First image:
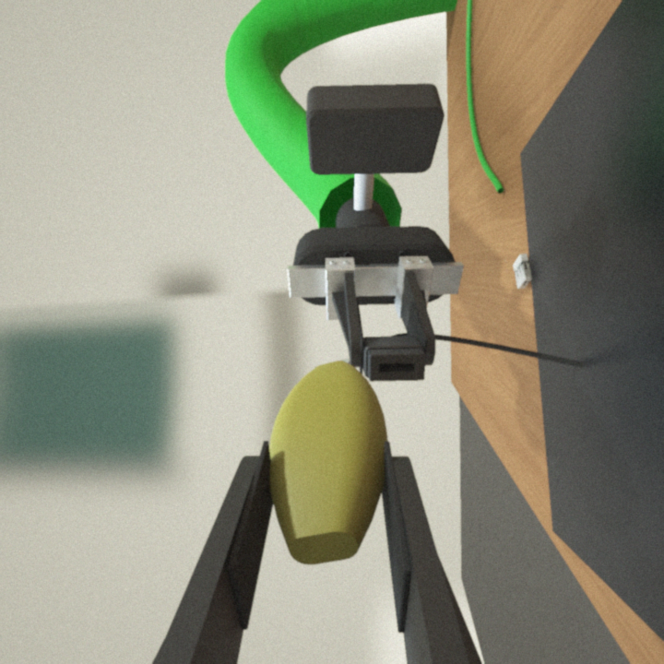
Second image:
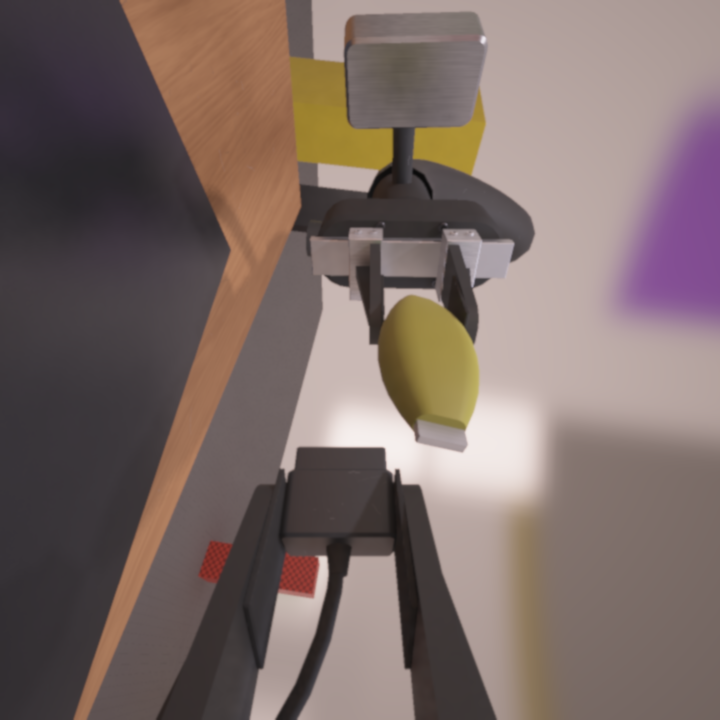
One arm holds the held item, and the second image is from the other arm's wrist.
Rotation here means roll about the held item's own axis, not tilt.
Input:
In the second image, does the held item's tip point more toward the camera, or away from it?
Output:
toward
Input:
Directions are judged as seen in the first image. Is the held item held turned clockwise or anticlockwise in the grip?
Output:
anticlockwise
